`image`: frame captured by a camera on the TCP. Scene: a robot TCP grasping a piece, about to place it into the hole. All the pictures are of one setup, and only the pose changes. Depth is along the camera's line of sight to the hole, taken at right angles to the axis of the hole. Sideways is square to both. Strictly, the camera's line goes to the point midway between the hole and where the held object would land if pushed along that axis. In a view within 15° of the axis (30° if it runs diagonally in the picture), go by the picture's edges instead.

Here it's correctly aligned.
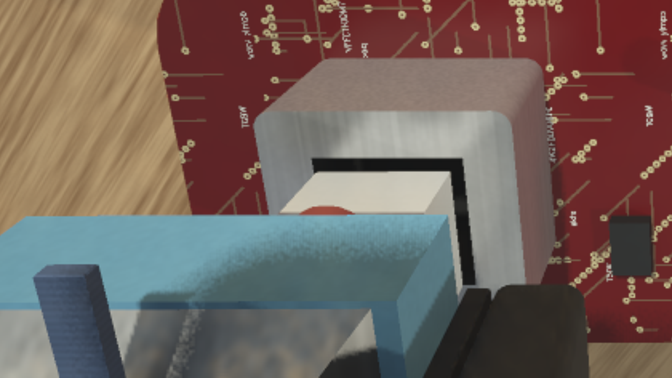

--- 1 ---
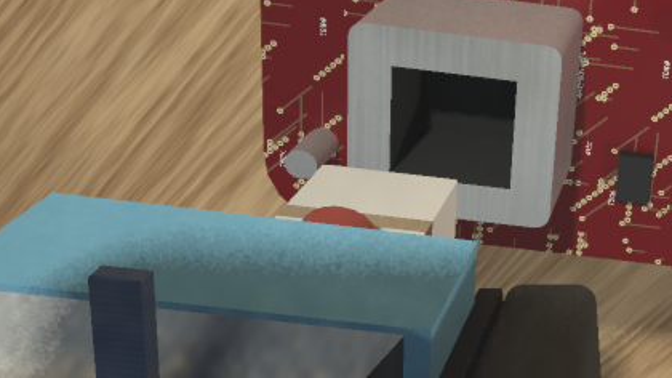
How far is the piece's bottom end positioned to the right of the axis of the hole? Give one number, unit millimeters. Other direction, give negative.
+0.7

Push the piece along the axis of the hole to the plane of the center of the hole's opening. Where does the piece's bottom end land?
(458, 128)

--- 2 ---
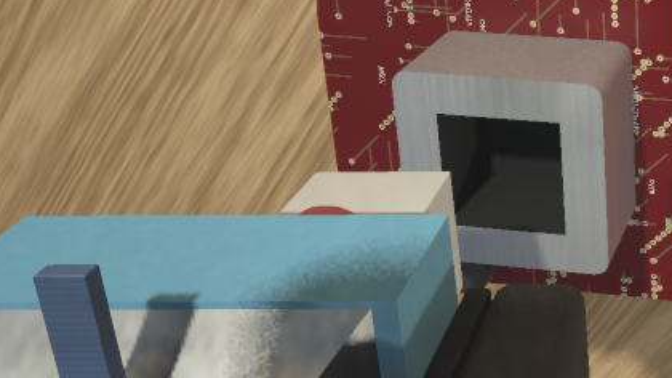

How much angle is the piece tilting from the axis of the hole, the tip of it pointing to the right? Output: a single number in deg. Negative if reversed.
-6

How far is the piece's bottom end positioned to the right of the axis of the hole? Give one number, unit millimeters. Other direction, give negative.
-6.2

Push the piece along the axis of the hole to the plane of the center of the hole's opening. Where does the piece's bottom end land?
(463, 147)

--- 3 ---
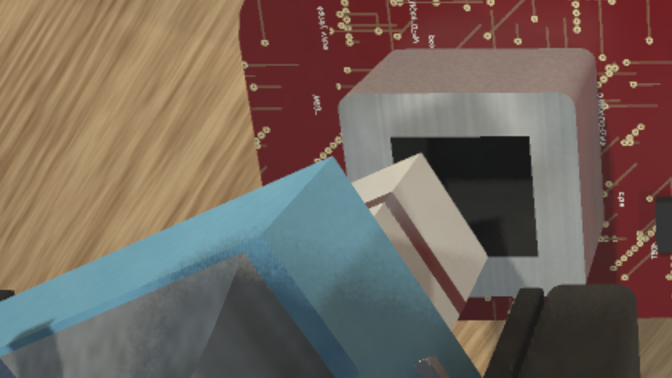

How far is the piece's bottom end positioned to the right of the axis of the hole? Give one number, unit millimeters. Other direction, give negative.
-4.7

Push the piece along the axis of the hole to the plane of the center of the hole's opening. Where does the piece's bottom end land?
(429, 183)

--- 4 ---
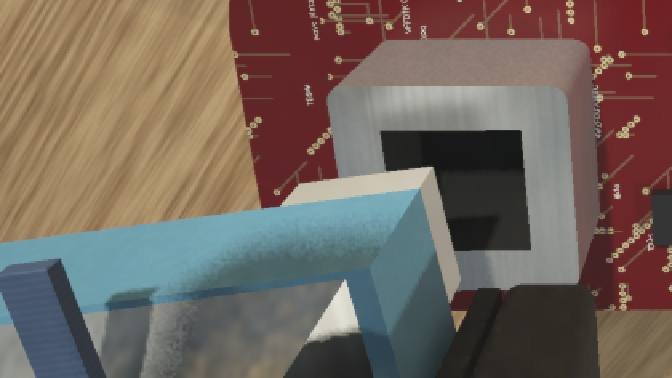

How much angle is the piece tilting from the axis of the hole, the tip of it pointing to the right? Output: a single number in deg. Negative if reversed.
-1

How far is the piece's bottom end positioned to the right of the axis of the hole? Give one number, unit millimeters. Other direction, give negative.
-4.7

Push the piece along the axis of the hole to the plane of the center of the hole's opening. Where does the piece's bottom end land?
(411, 190)

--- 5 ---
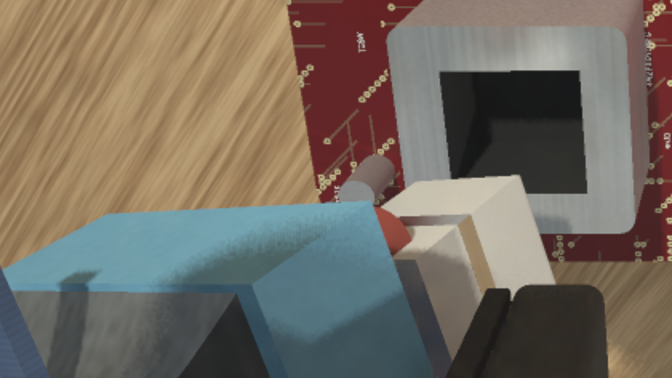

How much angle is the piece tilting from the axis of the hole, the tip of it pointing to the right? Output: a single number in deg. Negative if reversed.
+19

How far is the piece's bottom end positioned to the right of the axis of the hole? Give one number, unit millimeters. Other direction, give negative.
+2.9

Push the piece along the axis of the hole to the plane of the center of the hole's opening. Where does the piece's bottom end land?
(518, 179)

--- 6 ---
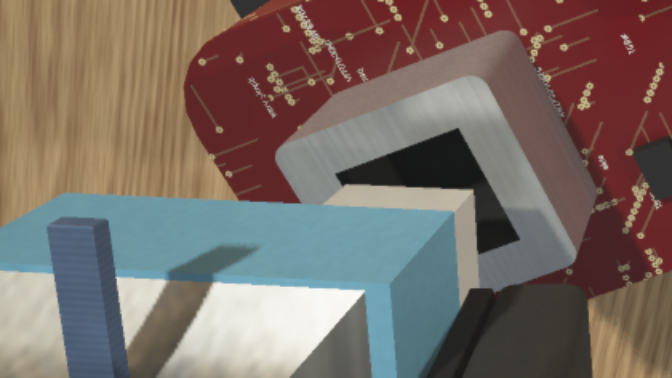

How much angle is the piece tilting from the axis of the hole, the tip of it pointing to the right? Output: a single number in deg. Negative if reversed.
+7

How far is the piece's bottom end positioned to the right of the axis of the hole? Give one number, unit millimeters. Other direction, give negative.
+1.2

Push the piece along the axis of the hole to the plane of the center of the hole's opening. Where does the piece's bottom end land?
(444, 201)

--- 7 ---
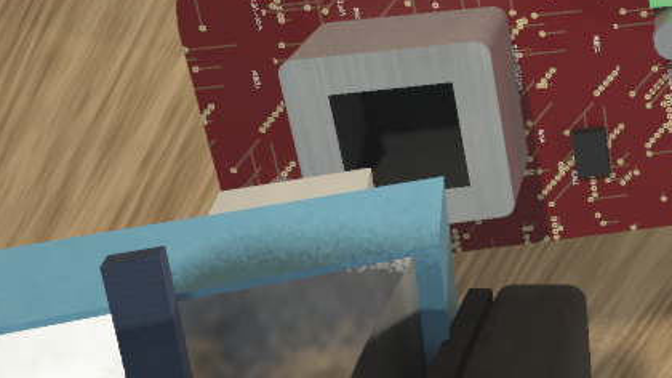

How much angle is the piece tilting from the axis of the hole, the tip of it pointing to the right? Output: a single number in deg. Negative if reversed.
-9

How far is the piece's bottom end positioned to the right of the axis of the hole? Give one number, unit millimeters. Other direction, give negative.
-3.9

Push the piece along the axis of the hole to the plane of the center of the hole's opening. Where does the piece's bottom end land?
(382, 118)
